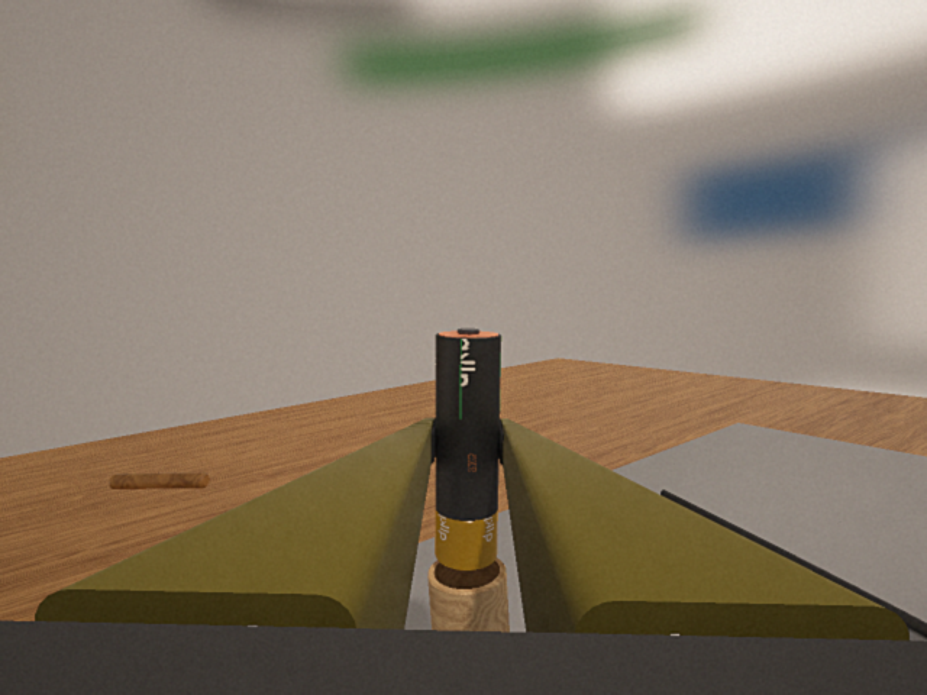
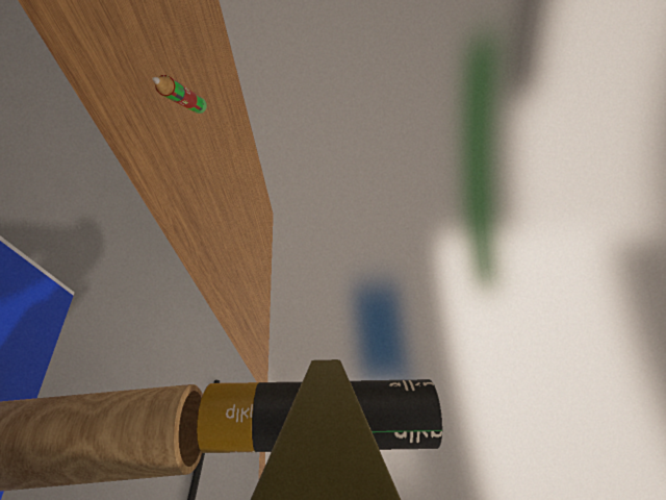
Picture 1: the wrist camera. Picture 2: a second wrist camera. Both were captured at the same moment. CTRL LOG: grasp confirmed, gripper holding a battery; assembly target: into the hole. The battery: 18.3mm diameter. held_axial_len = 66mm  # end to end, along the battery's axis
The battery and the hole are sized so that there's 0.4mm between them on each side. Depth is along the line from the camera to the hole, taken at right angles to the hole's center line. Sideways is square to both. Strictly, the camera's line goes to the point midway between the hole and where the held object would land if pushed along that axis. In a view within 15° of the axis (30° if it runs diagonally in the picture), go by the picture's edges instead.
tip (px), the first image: (465,554)
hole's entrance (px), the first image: (466,570)
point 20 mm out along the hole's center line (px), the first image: (462,503)
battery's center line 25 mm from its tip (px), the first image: (466,472)
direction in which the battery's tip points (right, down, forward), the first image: [-0.01, 0.99, 0.13]
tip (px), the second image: (207,417)
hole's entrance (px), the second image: (192,427)
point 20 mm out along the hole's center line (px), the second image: (264,420)
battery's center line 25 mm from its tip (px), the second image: (294,415)
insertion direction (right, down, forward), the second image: [-1.00, 0.09, 0.00]
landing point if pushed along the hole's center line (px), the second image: (196,418)
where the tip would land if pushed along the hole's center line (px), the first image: (466,563)

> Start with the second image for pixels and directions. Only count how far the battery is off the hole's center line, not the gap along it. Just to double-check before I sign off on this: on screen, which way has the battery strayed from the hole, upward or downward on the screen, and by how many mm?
Upward, 2.3 mm

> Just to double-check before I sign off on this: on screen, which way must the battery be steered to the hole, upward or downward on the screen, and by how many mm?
Downward, 2.3 mm

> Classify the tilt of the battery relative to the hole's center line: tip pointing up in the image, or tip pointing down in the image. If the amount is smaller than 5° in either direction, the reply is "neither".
neither

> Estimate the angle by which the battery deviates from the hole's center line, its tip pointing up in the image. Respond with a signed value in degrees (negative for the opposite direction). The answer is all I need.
4

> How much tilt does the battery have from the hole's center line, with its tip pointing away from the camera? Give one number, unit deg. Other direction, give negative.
-2

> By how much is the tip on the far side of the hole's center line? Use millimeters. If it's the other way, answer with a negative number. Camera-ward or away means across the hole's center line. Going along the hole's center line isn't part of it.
2.6

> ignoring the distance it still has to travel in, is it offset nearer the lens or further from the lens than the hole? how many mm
further from the lens, 2.6 mm

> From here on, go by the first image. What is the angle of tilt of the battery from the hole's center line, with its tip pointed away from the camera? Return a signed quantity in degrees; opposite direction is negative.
1

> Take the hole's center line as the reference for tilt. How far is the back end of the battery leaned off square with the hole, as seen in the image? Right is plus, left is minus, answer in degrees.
4°

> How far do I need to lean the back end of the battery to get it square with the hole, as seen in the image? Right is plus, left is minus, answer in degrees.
-4°
